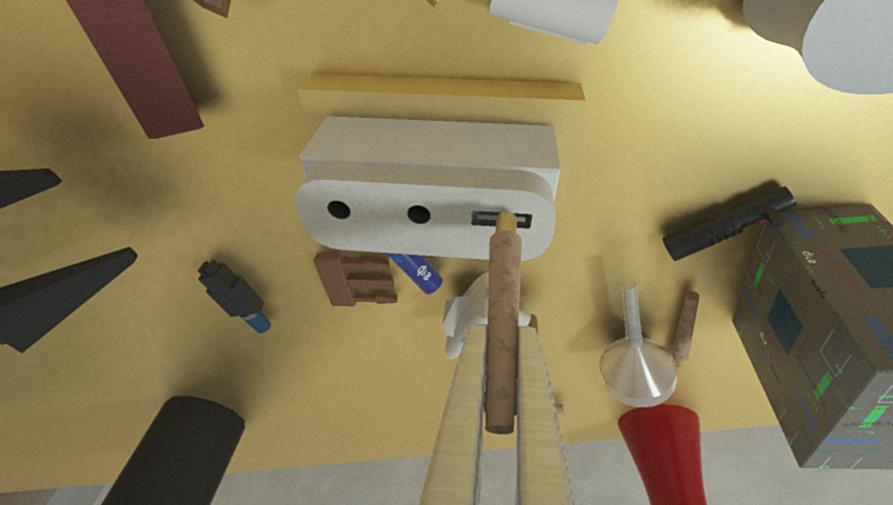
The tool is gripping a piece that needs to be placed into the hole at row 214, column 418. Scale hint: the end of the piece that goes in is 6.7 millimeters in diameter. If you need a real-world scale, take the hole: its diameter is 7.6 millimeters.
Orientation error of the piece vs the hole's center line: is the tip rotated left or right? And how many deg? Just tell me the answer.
1° left

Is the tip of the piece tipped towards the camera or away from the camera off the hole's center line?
towards

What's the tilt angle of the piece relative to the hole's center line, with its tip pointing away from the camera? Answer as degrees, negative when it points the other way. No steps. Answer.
-8

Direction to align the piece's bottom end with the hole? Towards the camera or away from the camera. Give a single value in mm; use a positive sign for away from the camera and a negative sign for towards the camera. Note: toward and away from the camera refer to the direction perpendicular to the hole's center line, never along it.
5.5

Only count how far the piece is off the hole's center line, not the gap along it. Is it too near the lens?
Yes
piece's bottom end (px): (506, 218)
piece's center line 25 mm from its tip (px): (504, 279)
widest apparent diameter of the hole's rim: 22 px
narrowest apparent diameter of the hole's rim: 17 px
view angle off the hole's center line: 40°
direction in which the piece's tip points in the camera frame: [0.10, -0.78, 0.62]
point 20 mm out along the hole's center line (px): (408, 254)
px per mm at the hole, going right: 2.9
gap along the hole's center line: 2.2 mm
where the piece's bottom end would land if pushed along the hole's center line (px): (506, 214)
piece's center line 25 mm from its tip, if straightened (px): (505, 272)
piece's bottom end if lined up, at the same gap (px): (417, 218)
